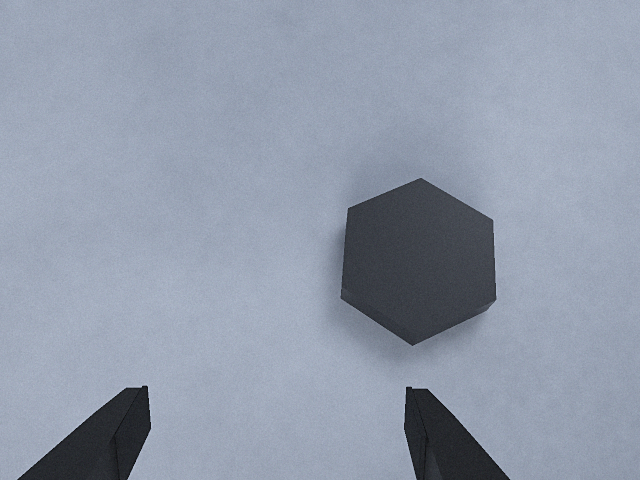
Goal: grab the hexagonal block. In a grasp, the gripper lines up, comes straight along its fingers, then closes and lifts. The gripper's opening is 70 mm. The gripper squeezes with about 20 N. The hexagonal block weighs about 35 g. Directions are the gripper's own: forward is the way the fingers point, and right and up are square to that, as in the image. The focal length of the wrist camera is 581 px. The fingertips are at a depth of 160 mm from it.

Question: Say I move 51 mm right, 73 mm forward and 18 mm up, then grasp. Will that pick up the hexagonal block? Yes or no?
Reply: Yes

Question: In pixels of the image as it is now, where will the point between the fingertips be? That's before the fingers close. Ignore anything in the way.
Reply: [419, 261]

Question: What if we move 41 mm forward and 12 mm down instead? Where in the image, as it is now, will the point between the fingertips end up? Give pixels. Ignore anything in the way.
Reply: [285, 372]

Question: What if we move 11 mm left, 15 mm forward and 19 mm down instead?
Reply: [245, 432]

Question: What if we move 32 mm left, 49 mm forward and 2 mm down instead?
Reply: [195, 334]

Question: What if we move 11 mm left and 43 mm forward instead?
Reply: [253, 338]
